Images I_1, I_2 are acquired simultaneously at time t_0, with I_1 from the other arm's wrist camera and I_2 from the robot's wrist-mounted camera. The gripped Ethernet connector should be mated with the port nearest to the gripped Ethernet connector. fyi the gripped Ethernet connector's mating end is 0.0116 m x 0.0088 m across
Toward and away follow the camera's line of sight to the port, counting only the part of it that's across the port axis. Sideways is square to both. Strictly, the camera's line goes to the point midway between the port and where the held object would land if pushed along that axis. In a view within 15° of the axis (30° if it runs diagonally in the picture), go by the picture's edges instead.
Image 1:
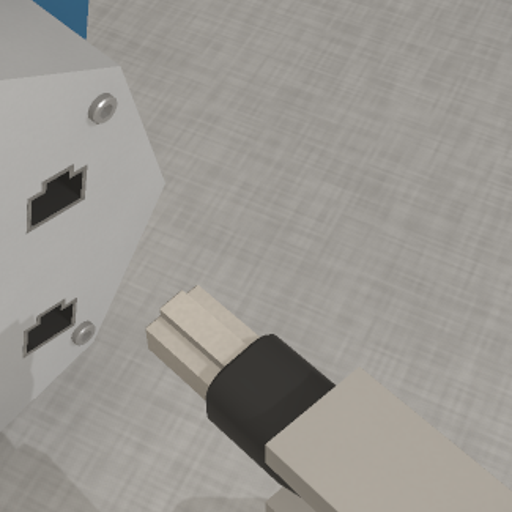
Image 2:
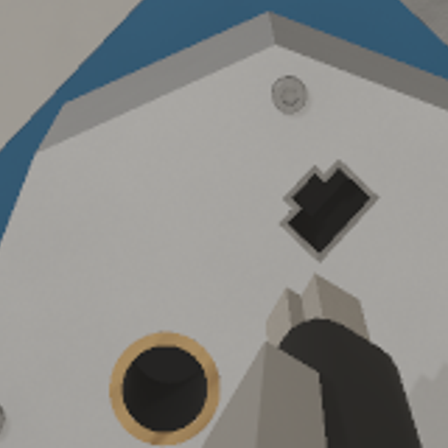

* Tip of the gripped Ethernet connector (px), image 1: (172, 316)
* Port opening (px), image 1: (56, 199)
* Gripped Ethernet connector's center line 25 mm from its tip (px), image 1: (287, 417)
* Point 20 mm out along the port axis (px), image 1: (132, 264)
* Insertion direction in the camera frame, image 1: [-0.61, -0.57, 0.54]
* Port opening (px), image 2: (329, 210)
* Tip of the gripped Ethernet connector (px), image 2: (313, 326)
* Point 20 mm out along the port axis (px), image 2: (343, 266)
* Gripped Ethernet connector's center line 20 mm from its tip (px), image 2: (329, 421)
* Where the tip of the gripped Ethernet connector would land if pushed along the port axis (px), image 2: (295, 218)
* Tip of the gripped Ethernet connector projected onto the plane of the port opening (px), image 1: (37, 198)
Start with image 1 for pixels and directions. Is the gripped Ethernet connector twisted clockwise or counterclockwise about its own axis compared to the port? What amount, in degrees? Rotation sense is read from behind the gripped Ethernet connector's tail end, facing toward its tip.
Counterclockwise, 13°
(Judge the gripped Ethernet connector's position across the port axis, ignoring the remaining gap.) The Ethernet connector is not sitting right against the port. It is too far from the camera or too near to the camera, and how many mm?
Too near to the camera, by 5.1 mm.
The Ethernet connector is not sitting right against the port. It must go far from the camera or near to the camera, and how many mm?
Far from the camera, by 5.1 mm.
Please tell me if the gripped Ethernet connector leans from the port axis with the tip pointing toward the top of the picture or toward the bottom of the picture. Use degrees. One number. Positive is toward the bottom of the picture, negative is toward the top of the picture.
0
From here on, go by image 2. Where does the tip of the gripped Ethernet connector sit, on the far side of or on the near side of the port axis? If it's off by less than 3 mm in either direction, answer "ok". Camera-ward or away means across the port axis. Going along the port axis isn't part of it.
ok
